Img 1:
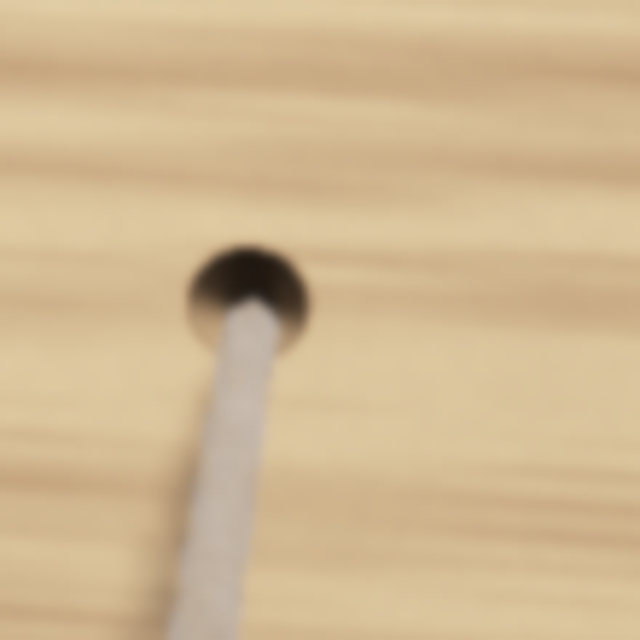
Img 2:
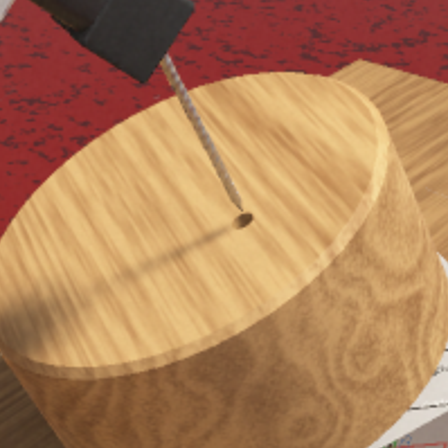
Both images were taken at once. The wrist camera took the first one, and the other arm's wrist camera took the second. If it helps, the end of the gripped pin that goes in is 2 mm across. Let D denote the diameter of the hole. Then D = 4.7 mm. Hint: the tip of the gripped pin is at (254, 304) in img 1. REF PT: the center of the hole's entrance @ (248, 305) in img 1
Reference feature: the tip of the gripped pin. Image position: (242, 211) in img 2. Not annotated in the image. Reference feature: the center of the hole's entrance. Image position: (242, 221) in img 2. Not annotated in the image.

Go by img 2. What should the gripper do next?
It's lined up and straight, so slide it straight in.
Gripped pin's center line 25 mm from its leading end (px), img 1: (211, 584)
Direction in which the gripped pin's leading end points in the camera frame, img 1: [0.01, -0.14, 0.99]
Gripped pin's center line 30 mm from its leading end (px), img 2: (179, 89)
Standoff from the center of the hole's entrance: 2.2 mm
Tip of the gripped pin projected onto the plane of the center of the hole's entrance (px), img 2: (246, 219)
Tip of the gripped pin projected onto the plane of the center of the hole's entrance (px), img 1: (257, 285)

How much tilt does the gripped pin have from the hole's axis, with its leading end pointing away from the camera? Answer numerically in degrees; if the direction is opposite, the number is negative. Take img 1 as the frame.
0

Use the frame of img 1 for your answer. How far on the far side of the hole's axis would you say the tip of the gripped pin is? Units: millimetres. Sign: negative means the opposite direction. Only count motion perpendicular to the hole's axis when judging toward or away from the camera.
-0.8

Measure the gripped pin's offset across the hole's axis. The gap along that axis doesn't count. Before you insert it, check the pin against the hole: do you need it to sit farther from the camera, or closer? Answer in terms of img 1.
Farther
